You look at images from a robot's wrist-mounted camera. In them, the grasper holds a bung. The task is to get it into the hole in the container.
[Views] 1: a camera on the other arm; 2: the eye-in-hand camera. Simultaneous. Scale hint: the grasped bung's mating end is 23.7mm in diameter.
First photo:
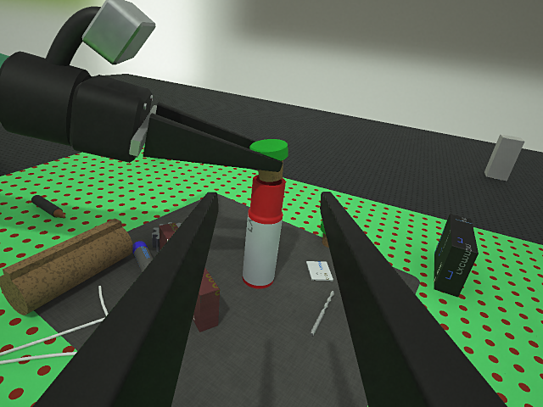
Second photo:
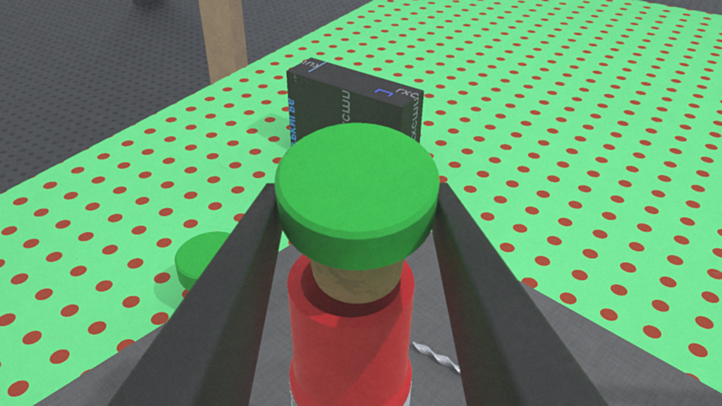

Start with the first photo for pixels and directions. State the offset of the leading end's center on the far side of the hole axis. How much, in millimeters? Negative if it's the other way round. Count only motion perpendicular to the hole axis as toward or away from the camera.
-1

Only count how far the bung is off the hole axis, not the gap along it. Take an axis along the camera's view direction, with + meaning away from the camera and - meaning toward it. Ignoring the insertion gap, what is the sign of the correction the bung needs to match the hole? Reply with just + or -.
+

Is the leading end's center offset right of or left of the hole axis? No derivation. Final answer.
right

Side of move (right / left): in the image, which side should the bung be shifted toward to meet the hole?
Left

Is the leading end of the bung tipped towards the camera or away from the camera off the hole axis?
away

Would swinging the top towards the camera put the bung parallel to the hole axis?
no

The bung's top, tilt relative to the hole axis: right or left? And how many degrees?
left, 10 degrees

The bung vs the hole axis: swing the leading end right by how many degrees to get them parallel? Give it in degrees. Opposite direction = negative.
-10

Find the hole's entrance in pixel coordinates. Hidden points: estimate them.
(269, 180)

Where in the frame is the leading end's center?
(270, 177)

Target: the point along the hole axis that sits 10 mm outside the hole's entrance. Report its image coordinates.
(270, 170)

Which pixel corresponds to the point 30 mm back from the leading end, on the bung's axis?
(268, 145)

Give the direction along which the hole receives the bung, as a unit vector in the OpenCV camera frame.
[-0.11, 0.89, 0.45]

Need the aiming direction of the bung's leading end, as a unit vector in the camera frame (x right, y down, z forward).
[0.07, 0.88, 0.47]

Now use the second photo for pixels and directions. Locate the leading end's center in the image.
(357, 265)

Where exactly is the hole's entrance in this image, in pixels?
(350, 279)

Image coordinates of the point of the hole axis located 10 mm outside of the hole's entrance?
(351, 248)

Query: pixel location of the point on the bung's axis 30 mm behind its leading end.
(357, 174)

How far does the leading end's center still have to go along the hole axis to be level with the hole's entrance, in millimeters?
4 mm

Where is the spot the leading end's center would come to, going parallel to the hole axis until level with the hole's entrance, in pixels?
(357, 277)

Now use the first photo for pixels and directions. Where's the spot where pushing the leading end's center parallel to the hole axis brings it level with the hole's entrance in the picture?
(270, 180)

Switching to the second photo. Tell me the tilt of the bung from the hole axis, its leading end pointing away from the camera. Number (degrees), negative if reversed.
10
